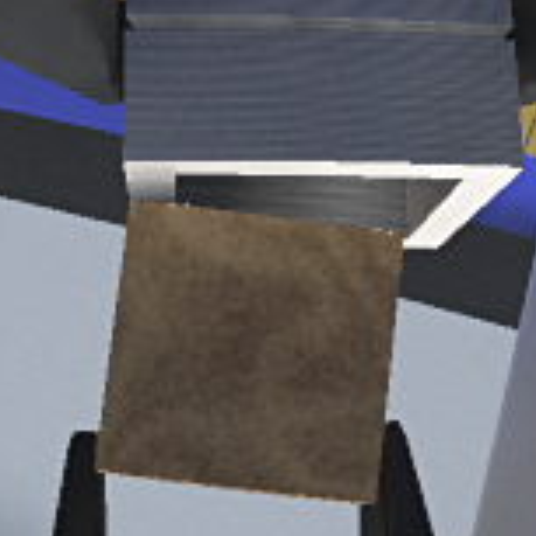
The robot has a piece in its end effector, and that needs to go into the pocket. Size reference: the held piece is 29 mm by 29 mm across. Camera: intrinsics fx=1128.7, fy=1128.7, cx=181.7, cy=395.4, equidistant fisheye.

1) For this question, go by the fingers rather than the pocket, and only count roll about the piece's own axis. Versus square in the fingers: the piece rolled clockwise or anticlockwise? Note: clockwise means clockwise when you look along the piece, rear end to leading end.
anticlockwise
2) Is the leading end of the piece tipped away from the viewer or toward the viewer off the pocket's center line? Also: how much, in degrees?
1° away
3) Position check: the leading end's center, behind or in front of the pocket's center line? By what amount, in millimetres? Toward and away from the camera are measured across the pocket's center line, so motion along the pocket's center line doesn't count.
1.2 mm behind
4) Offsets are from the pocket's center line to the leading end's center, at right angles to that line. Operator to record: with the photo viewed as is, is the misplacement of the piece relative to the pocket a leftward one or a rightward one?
Leftward
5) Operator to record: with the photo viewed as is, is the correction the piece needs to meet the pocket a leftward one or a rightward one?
Rightward
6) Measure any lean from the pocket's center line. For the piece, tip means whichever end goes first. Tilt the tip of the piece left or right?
Left
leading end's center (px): (260, 245)
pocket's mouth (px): (305, 210)
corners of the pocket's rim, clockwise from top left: (174, 174), (465, 178), (408, 239), (175, 237)
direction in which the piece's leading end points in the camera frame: [0.12, -0.99, 0.08]
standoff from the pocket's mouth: 3.9 mm
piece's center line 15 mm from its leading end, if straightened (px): (261, 372)
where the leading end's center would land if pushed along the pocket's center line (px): (259, 213)
